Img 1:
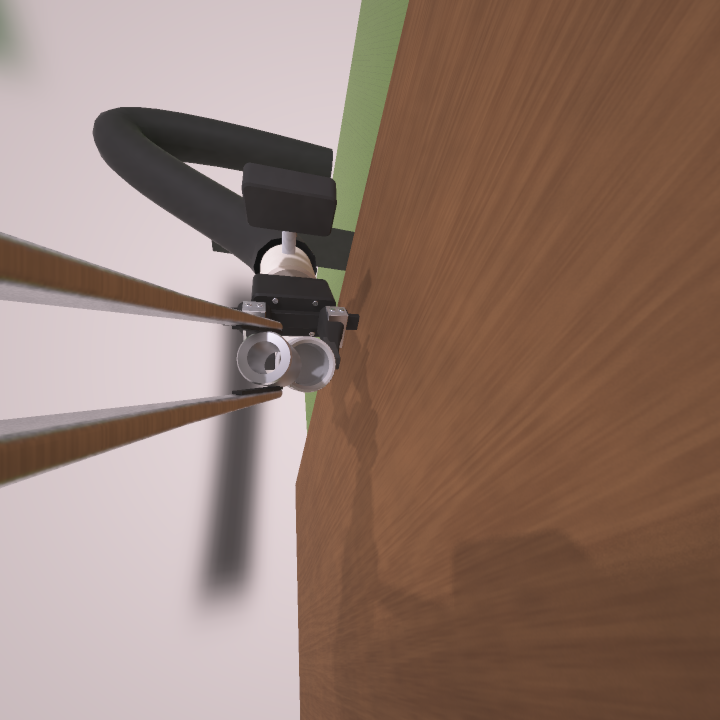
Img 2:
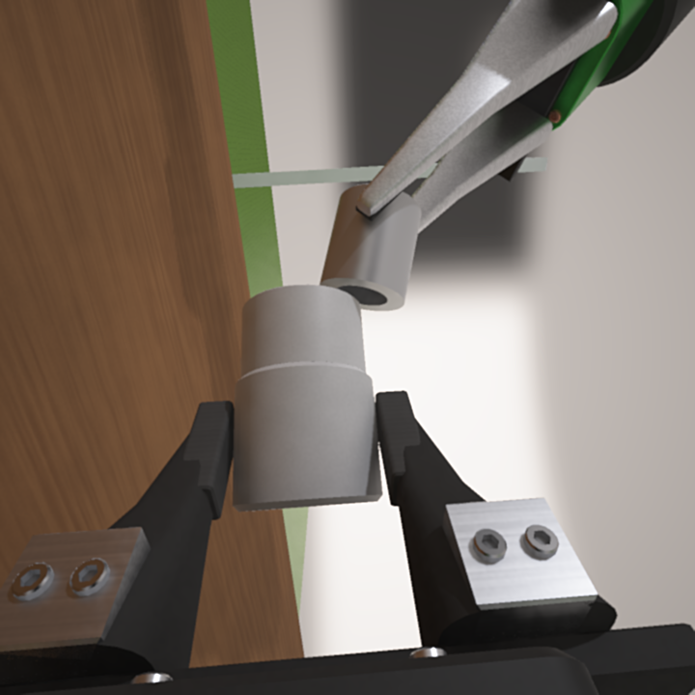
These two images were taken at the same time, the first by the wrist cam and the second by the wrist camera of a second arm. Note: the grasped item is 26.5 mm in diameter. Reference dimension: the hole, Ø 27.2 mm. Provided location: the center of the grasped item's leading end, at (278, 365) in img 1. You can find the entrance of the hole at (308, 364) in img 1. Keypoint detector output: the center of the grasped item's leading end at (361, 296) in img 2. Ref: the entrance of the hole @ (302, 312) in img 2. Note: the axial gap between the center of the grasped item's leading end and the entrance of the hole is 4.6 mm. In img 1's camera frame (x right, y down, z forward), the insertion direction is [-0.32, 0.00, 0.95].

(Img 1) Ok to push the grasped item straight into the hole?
No. Swing the grasped item's rear end 15° to the right and 8° toward the bottom of the picture, pivoting on its leading end. Move the grasped item 18.1 mm to the right. Then guide it straight in.
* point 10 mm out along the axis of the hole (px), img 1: (310, 364)
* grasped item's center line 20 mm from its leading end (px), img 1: (269, 360)
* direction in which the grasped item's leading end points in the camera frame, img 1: [-0.05, 0.14, 0.99]
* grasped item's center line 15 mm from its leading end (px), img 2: (371, 251)
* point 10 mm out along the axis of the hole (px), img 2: (301, 282)
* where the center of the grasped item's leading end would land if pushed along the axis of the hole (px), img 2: (362, 309)
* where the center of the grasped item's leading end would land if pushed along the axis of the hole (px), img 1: (278, 365)
